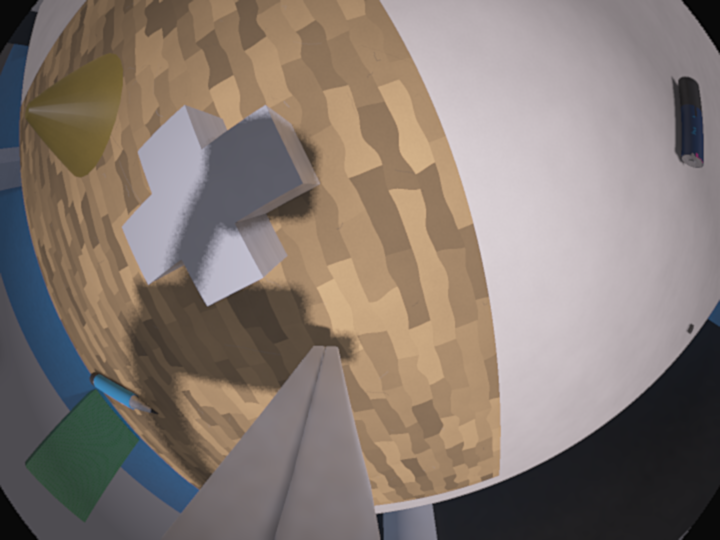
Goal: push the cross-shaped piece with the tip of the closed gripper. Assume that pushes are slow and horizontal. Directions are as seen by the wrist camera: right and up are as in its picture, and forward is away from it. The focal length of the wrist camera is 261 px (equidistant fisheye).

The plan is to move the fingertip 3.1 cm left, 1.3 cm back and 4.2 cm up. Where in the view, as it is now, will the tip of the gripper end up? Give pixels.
(238, 252)

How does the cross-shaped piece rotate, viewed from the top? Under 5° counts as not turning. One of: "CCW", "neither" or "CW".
neither

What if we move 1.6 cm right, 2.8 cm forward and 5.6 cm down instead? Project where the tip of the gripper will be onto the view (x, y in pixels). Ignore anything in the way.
(365, 433)

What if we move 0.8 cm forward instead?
(329, 353)
